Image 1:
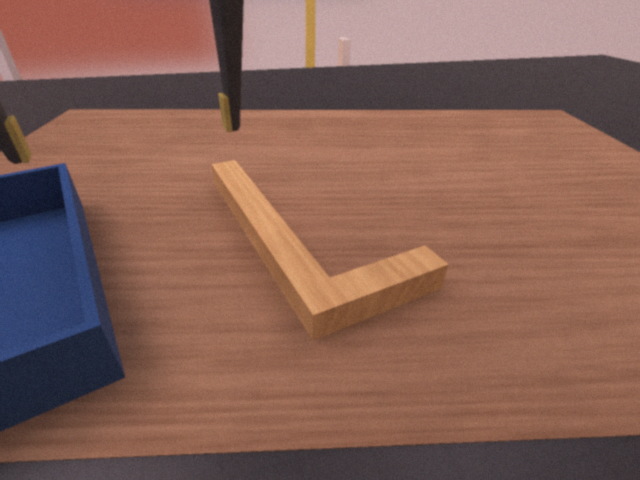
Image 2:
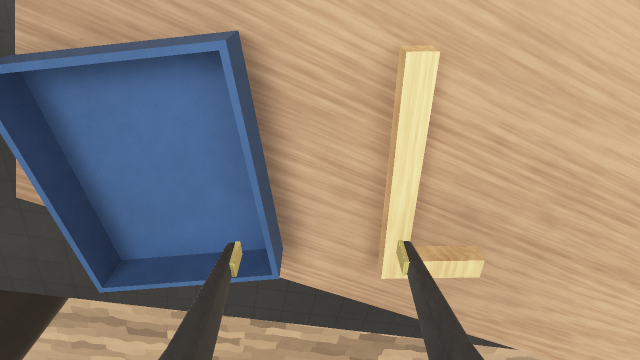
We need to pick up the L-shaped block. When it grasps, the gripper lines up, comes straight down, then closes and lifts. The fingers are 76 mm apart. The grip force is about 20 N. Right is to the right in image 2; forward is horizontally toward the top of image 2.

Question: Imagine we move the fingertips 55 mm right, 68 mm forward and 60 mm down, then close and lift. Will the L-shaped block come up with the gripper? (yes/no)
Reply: yes

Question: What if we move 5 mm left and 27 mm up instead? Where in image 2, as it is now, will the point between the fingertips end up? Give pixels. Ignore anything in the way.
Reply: (308, 290)

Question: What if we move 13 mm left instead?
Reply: (292, 246)
